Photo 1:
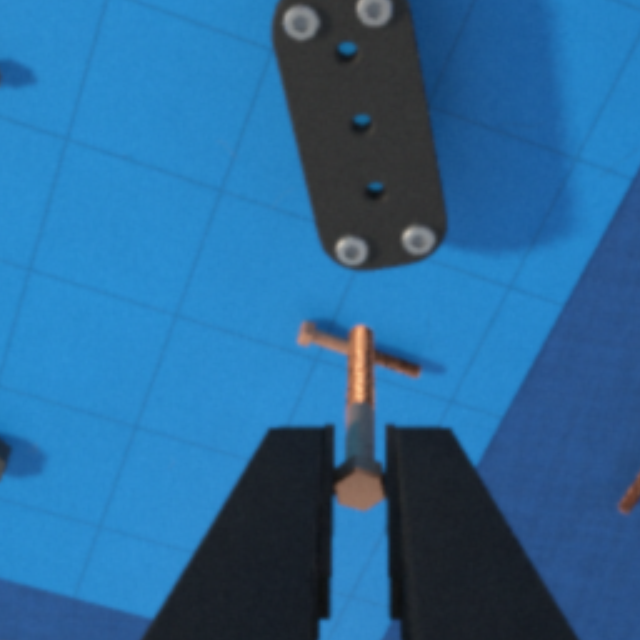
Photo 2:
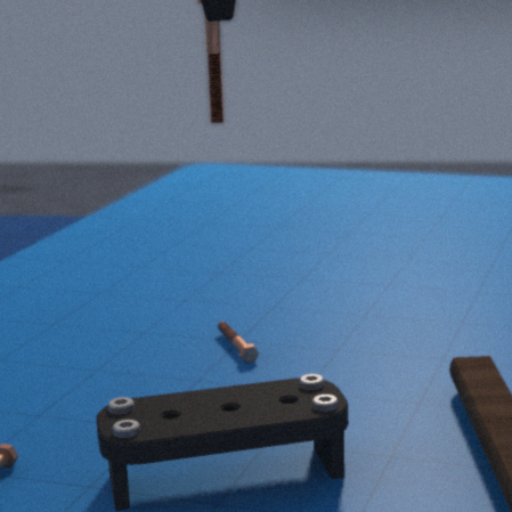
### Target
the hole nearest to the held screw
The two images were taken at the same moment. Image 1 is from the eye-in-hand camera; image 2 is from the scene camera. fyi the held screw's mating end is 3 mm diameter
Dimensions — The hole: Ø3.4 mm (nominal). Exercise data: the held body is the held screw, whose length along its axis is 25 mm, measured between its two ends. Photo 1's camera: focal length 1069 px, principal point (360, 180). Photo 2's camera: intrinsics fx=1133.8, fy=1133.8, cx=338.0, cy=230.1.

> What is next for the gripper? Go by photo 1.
It's lined up and straight, so guide it straight in.
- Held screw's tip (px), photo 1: (361, 335)
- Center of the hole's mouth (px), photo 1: (362, 125)
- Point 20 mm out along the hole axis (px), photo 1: (362, 178)
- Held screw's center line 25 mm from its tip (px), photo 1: (359, 489)
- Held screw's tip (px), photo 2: (217, 122)
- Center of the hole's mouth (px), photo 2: (230, 406)
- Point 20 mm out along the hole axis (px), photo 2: (226, 318)
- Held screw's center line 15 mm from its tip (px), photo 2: (213, 46)
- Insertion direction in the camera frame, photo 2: [0.02, 0.96, 0.27]
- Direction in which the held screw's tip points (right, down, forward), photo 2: [0.02, 0.96, 0.26]
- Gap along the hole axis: 61.1 mm
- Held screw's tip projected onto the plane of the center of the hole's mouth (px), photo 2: (230, 406)
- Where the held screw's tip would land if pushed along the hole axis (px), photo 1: (361, 125)
